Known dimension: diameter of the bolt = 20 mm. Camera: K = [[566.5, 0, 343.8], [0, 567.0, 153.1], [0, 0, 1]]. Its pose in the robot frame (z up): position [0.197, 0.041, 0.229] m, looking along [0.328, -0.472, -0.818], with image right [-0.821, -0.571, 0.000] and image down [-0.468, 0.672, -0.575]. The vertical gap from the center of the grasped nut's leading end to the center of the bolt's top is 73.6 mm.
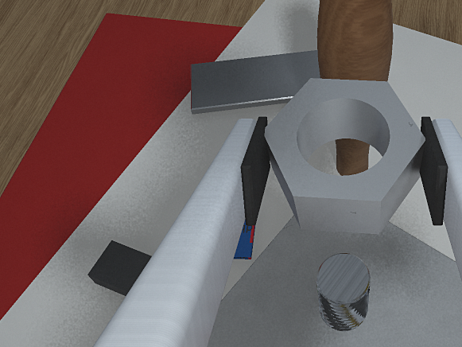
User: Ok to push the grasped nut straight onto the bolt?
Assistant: No. Swing the grasped nut's tail end 3° away from the camera, pivoting on its lower end. Move the grasped nut 0.6 mm left and 3.6 mm away from the camera. Then push it straight on.
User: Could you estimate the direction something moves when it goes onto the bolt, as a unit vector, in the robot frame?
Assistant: [0.00, 0.00, -1.00]
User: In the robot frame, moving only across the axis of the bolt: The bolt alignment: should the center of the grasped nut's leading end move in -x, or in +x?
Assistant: +x
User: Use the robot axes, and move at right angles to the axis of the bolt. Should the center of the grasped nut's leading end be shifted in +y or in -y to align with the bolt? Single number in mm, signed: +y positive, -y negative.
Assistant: -2.6
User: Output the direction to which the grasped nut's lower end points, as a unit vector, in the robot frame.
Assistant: [0.00, -0.06, -1.00]
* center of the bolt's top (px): (343, 276)
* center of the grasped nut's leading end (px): (345, 173)
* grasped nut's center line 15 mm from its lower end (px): (343, 140)
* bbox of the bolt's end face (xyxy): [318, 253, 368, 301]
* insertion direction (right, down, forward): [0.00, 0.57, 0.82]
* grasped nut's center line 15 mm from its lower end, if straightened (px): (345, 137)
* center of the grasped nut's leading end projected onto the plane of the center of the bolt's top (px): (345, 286)
